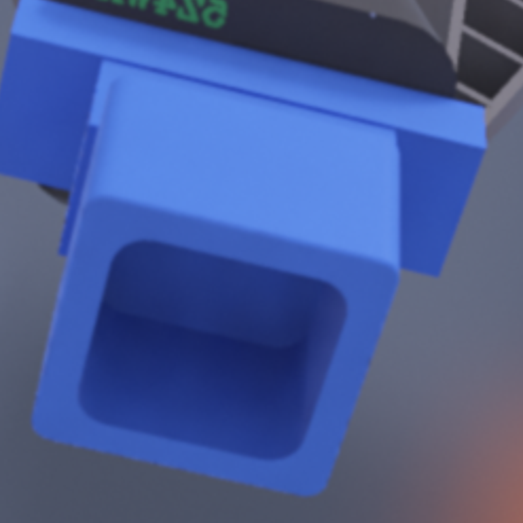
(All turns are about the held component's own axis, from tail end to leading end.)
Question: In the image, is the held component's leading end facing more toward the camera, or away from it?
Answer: toward

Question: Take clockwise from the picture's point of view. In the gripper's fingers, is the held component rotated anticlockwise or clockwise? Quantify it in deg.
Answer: 15.6° anticlockwise

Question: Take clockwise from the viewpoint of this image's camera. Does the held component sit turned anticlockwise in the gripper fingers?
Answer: yes
